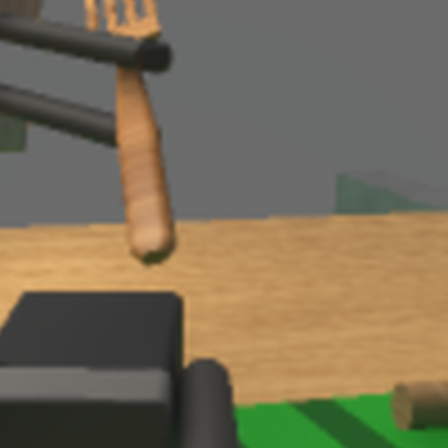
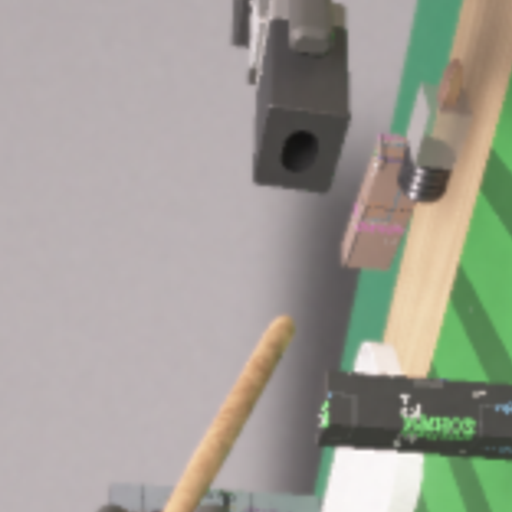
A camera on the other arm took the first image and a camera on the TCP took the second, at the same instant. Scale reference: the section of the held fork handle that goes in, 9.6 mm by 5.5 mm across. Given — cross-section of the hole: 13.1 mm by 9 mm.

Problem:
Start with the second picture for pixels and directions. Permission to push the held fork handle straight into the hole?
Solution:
No. Tilt the held fork handle's tail end 18.3 deg to the right and 12.0 deg further from the camera, pivoting on its leading end. Roll it 16.6 deg anticlockwise, as seen from its tail end. Move the held fork handle 3.2 mm to the right and 4.0 mm nearer to the camera. Then guide it straight in.
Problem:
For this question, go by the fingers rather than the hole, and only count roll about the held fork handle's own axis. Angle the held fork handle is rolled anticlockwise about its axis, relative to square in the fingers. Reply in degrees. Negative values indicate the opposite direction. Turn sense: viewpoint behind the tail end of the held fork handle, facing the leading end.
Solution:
-26.9
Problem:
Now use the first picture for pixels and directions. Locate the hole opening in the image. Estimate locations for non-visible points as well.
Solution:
(102, 356)
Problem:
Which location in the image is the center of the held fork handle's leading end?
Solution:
(154, 257)
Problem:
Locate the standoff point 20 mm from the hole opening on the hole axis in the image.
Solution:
(115, 319)
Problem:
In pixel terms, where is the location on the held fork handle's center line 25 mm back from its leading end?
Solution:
(145, 191)
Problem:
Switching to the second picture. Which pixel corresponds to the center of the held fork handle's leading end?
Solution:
(284, 324)
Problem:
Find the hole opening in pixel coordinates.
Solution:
(299, 152)
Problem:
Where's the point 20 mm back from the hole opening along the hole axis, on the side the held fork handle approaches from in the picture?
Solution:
(299, 206)
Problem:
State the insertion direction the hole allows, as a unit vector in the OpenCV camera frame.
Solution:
[0.05, -0.86, 0.51]
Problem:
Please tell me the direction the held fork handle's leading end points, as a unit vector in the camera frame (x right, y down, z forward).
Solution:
[0.37, -0.69, 0.62]
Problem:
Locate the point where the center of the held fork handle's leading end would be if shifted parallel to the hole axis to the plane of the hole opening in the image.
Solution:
(287, 165)
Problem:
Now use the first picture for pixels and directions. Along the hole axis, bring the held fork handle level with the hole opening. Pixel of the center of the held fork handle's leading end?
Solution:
(132, 342)
